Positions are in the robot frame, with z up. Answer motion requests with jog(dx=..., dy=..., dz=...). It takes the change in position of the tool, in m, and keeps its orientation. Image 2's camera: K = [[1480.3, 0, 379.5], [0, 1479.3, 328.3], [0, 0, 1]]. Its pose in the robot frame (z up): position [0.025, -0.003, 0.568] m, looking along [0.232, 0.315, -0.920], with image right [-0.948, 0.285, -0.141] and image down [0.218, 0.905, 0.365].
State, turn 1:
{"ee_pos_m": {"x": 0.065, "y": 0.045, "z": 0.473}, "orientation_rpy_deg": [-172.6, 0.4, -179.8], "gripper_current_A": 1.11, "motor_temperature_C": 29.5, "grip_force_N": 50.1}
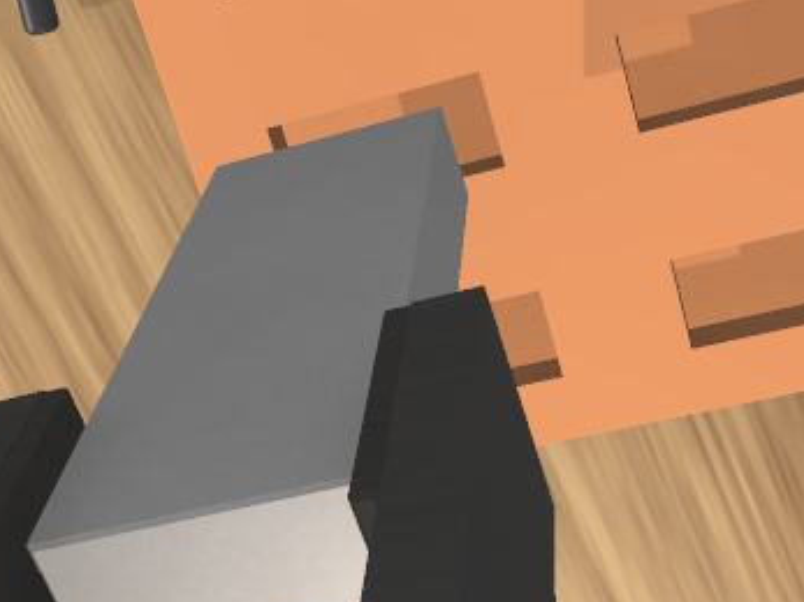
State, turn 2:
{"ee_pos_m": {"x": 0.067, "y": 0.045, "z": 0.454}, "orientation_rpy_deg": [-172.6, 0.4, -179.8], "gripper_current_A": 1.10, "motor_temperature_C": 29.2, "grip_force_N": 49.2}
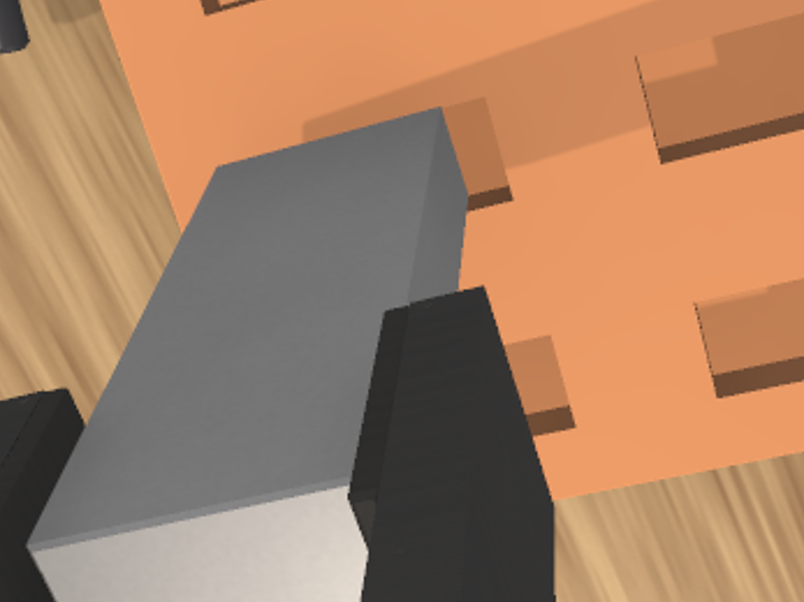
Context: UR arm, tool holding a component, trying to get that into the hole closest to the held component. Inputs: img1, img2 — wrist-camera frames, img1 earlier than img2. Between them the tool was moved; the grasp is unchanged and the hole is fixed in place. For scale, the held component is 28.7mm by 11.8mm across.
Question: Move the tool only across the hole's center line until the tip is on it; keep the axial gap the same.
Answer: jog(dx=-0.004, dy=0.002, dz=0.000)
